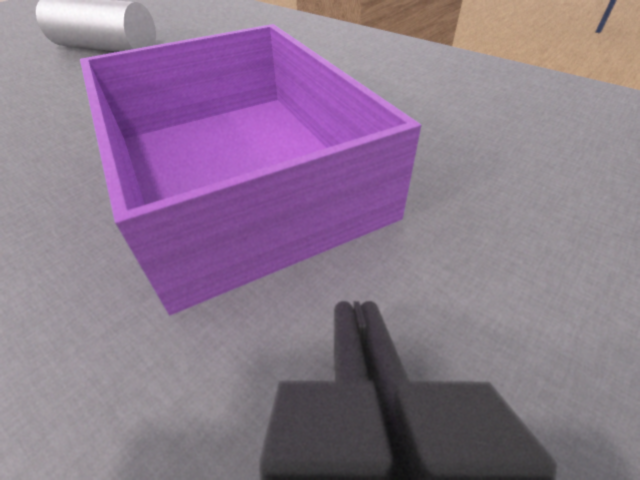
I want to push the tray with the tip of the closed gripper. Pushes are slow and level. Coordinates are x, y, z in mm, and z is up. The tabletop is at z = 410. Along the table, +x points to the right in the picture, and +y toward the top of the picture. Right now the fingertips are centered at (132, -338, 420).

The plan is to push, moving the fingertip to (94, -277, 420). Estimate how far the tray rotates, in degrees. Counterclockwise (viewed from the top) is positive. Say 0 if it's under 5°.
0
